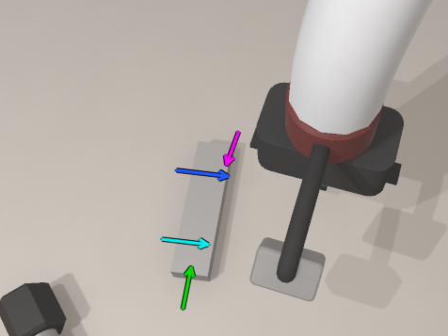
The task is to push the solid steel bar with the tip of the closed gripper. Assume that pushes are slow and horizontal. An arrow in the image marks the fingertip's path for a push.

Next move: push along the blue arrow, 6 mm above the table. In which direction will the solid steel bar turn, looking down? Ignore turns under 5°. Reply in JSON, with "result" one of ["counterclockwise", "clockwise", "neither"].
{"result": "clockwise"}
